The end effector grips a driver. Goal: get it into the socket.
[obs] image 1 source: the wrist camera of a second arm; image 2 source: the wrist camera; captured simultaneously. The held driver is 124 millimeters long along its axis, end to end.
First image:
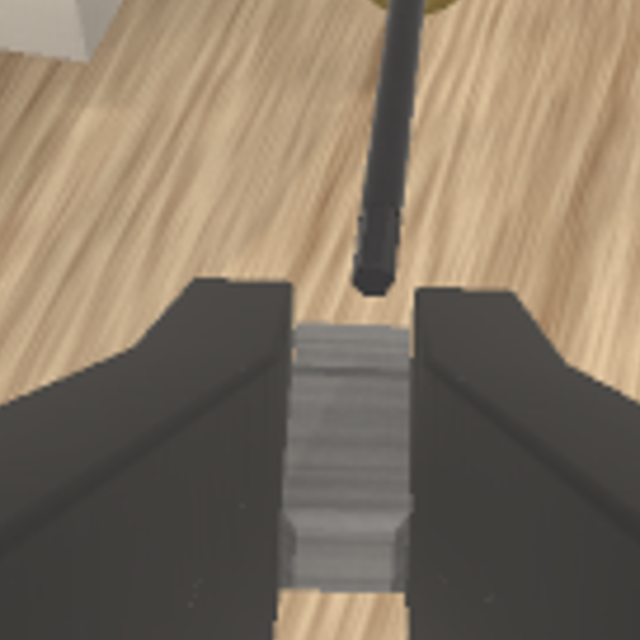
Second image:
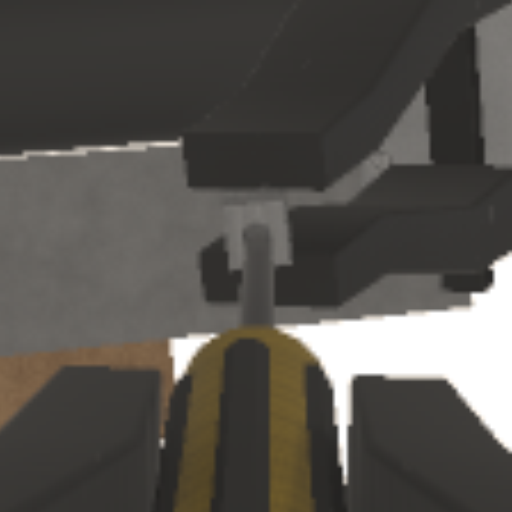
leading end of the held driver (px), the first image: (372, 282)
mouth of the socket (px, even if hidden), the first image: (351, 362)
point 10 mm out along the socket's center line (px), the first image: (354, 292)
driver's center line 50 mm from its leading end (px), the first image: (404, 21)
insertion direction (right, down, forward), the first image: [0.03, 0.64, -0.77]
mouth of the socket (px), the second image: (256, 236)
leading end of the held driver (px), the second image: (258, 247)
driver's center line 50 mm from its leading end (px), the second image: (256, 353)
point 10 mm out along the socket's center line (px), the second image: (256, 257)
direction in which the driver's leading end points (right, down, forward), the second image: [-0.09, -0.33, 0.94]
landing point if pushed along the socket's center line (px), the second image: (258, 225)
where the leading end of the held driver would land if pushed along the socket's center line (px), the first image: (370, 358)
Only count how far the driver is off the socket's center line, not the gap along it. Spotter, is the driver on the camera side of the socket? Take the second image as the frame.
Yes
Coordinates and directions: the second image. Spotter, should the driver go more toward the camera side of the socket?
No
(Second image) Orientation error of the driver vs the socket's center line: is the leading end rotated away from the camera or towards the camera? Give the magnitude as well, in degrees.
away, 3°
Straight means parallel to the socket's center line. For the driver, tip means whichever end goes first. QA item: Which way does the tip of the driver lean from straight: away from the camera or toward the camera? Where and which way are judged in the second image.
The tip leans 3° away from the camera.
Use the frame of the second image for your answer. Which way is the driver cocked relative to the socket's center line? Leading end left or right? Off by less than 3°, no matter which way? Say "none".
none
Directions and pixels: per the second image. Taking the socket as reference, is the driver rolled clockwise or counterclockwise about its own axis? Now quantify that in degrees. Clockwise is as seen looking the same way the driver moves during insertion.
Hard to tell from this view: somewhere between 19° clockwise and 11° counterclockwise. I'd look again from closer, or from another side.
